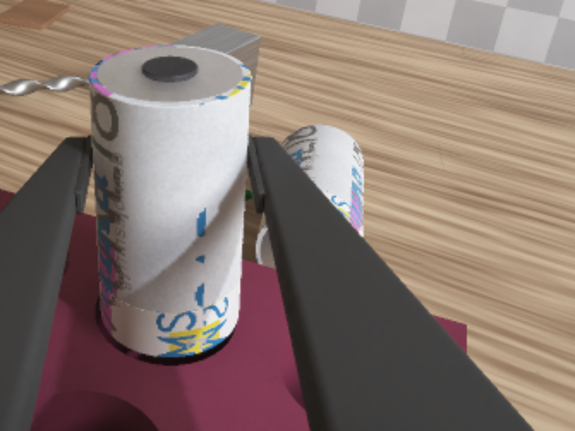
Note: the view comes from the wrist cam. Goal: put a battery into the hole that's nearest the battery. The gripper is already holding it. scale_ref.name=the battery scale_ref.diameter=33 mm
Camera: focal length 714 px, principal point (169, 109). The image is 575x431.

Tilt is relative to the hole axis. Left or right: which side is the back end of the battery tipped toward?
Left
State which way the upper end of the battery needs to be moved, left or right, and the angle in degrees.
Right, 4 degrees
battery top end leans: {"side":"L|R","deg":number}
{"side":"L","deg":4}
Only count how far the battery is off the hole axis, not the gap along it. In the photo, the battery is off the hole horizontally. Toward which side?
The right side
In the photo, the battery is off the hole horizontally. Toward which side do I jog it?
The left side
